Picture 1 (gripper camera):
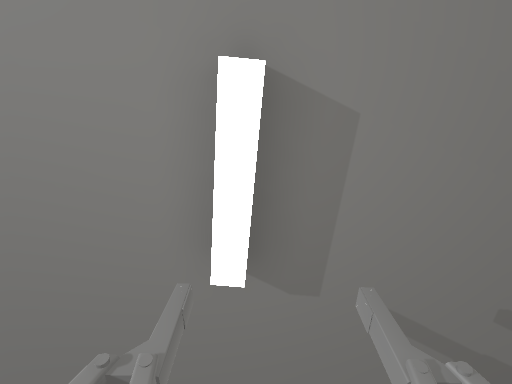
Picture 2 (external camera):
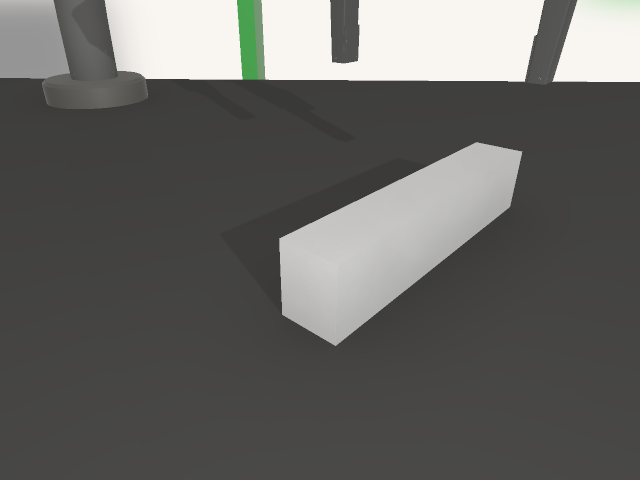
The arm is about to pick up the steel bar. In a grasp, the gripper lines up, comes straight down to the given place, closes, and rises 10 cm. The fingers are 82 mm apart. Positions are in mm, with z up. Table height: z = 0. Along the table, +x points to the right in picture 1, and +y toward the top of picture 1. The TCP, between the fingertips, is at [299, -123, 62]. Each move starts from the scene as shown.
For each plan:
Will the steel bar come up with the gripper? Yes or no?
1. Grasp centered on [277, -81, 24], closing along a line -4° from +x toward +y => Yes
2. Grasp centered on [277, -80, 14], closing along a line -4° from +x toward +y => Yes
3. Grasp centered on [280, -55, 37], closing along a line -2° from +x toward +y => No
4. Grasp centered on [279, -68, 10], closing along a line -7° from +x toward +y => Yes
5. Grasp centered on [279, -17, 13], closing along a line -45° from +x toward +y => No
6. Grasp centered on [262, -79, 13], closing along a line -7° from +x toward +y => Yes
